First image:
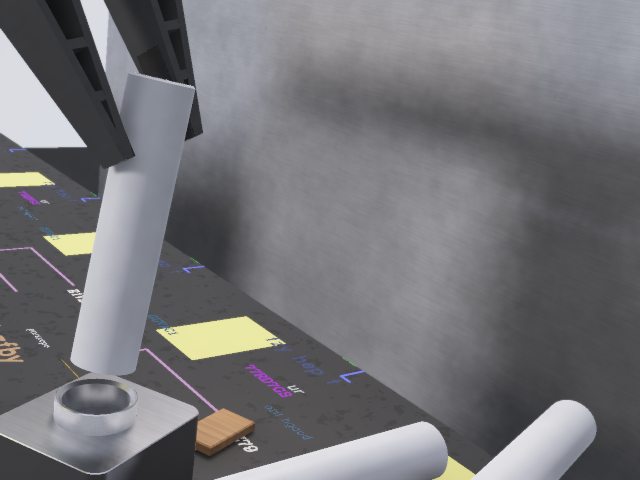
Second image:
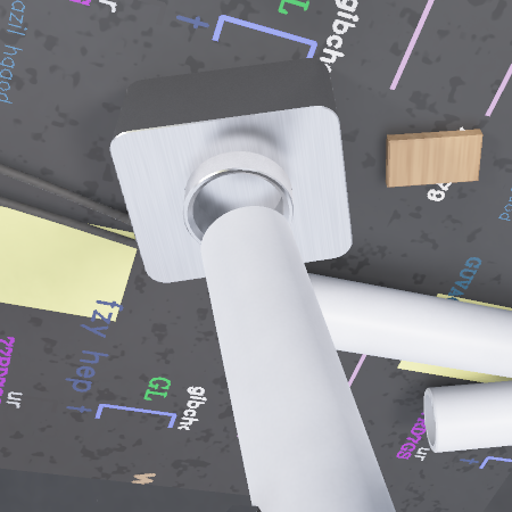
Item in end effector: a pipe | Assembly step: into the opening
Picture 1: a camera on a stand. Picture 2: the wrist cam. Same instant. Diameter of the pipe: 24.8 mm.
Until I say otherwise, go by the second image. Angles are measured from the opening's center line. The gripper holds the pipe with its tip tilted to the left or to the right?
The tip is tilted to the left.

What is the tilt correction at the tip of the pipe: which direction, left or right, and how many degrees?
Right, 10°

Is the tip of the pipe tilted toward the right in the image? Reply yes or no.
no

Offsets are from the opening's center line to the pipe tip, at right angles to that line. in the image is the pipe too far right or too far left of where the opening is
too far right

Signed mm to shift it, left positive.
2.3 mm
